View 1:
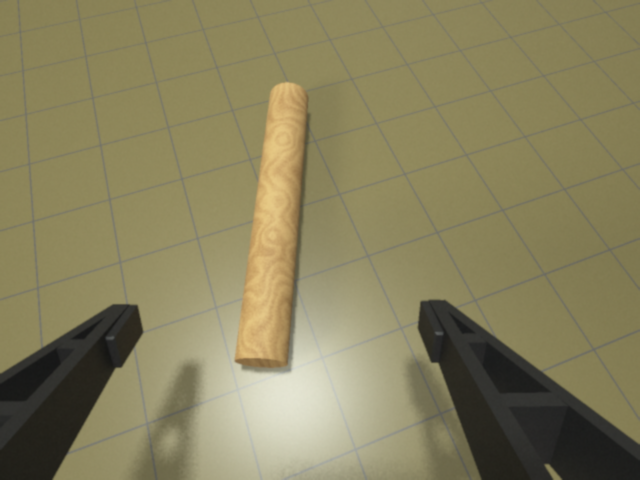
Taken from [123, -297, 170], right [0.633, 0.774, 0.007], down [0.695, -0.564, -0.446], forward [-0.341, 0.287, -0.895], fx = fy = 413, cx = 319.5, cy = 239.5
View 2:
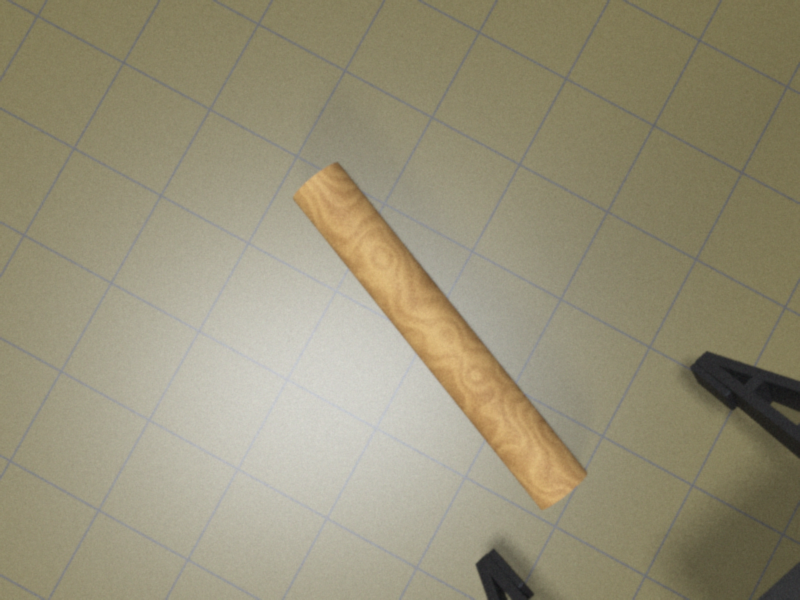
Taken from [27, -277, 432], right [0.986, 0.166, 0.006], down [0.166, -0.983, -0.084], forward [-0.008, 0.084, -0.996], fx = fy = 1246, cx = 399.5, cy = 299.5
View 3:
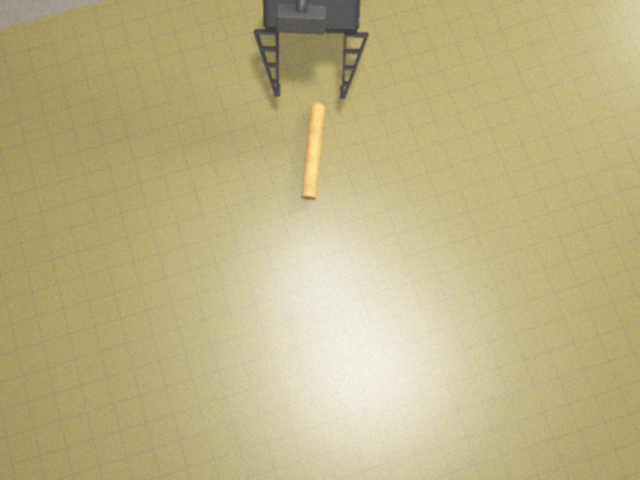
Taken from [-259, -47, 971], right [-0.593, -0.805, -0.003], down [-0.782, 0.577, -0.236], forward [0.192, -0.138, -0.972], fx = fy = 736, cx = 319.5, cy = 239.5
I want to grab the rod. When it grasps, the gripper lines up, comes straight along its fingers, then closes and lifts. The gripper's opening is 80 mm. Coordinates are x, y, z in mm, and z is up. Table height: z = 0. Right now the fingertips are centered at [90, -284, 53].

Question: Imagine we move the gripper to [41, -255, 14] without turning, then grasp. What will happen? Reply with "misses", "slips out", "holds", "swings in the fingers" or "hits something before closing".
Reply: holds
